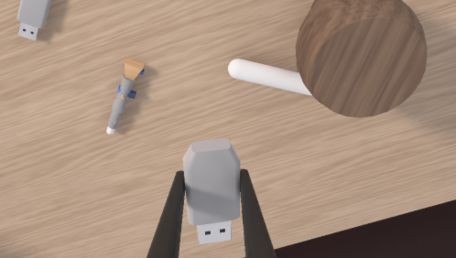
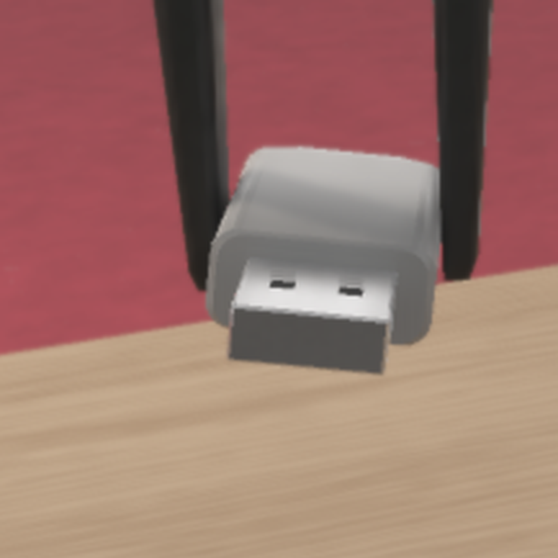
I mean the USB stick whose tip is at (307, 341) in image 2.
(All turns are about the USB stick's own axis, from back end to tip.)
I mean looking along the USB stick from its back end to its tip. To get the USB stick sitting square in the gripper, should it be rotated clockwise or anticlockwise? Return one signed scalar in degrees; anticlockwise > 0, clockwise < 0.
-9

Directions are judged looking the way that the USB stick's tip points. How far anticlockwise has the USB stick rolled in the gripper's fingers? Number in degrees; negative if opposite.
9

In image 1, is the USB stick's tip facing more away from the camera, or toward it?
away

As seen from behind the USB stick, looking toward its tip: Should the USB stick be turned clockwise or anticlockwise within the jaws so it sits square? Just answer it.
clockwise
